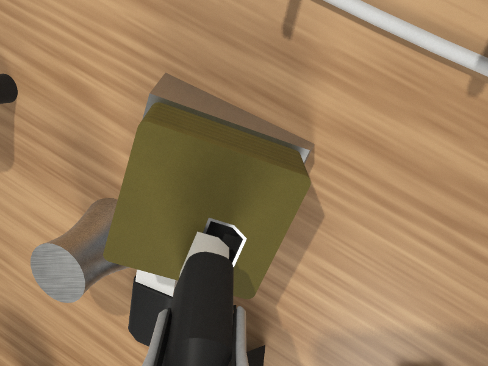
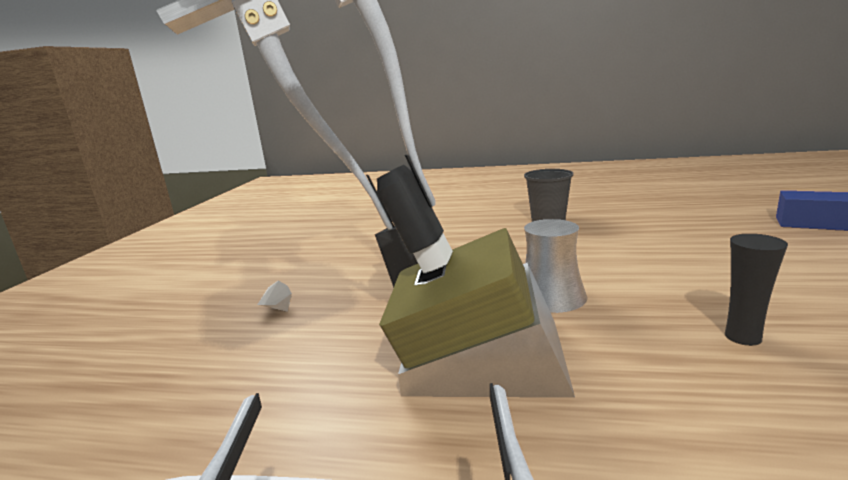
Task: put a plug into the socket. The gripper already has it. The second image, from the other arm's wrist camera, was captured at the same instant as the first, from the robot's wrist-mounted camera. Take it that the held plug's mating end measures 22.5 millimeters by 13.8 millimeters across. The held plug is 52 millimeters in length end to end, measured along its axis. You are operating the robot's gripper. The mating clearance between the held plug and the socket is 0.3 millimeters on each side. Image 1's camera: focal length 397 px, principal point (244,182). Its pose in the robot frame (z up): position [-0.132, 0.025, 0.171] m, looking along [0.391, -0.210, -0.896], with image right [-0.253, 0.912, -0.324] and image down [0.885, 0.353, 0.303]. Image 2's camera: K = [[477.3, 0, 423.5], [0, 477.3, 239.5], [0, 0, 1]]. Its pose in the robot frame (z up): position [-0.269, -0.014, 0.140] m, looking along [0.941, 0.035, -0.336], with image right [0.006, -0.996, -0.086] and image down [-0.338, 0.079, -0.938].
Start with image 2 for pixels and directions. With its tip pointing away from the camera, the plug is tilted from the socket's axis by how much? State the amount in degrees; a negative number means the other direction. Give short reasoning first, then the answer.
If it were straight, the plug would be seen about 72° from end-on
It's seen about 79° from end-on
Its rear end leans 79 - 72 = 7° farther from the camera, so its tip points closer to the camera
Answer: -7

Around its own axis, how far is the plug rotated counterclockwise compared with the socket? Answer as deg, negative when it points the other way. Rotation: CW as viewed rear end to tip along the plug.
-1

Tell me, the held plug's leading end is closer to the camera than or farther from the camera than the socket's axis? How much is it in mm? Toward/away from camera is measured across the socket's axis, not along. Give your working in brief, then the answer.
Image 2: tip at (438,263), socket at (431,271)
Image 1: tip at (205,256), socket at (218,249)
Let g be the gap along the axis, d the offset away from image 2's camera, and s the offset to the right in image 2
s ≈ 5.0 mm
In image 2 it looks 2.2 mm out along the axis: 0.95 g + 0.32 d = 2.2
In image 1 it looks 2.8 mm out along the axis: 0.59 g + 0.81 d - 0.01 s = 2.8
Solving: g = 1.5 mm, d = 2.4 mm
Answer: farther, 2.4 mm

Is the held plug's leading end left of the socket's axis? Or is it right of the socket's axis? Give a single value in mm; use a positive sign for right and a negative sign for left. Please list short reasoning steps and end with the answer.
Tip at (438,263), socket at (431,271)
Gap along the axis ≈ 1.5 mm
Pushed straight in, it lands at (439,265)
Its miss has a component of 9.7 px right
Scale that way ≈ 1.96 px/mm
Offset = 9.7 / 1.96 = 4.9 mm
Answer: 4.9
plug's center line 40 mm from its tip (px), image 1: (196,349)
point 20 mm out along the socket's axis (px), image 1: (216,284)
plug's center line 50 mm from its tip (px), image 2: (392,175)
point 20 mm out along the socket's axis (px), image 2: (413,237)
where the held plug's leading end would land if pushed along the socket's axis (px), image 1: (205,254)

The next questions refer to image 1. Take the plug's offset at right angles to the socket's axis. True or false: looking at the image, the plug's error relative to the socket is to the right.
False

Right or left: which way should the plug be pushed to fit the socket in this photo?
It should be pushed to the right.
